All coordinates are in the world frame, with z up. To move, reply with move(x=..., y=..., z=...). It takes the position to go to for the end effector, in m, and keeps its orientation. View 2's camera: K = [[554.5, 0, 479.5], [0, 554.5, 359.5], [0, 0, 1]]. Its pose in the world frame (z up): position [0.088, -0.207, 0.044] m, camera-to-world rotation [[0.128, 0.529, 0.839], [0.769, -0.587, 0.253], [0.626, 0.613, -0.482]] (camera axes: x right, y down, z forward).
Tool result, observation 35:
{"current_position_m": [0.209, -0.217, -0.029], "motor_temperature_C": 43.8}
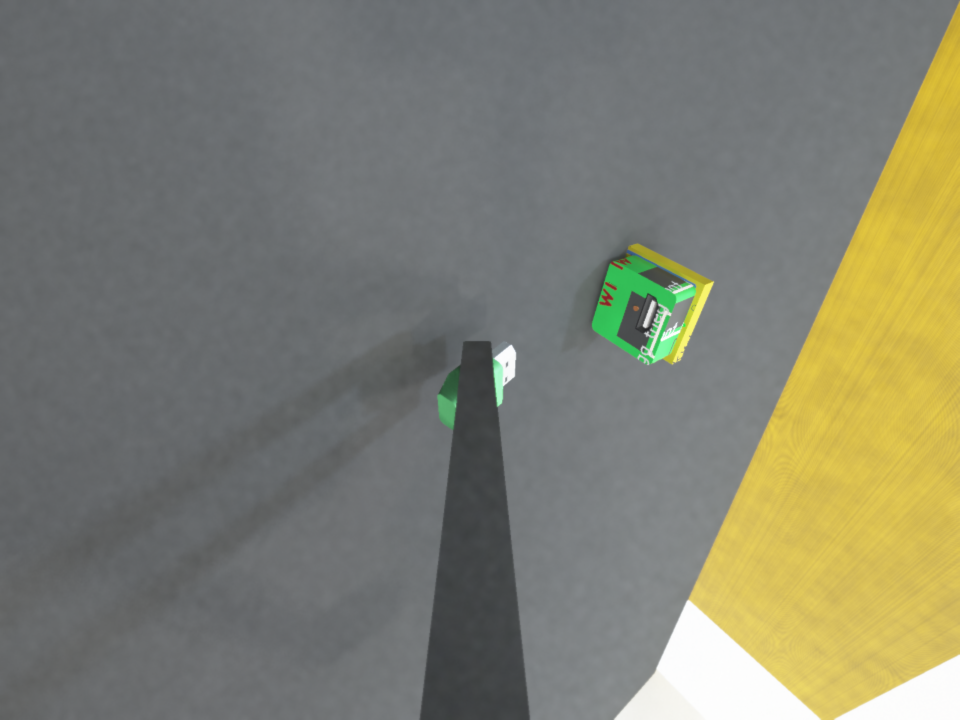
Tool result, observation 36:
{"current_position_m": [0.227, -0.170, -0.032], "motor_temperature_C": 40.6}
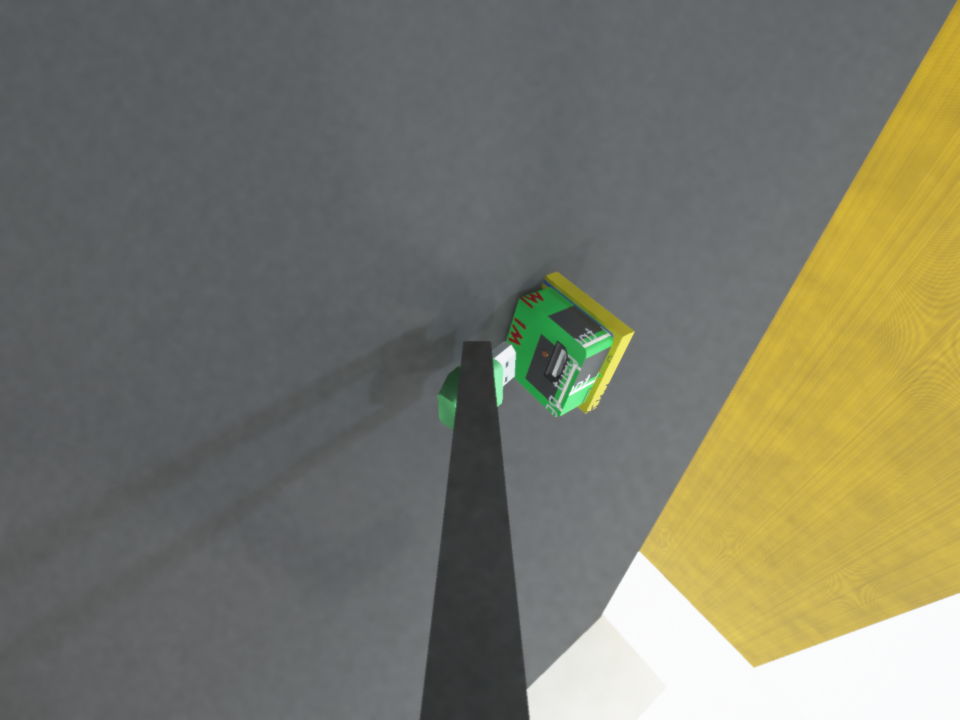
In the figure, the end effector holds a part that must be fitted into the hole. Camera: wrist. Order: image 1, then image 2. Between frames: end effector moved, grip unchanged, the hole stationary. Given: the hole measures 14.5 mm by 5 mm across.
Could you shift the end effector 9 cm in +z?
move(x=0.227, y=-0.170, z=0.058)
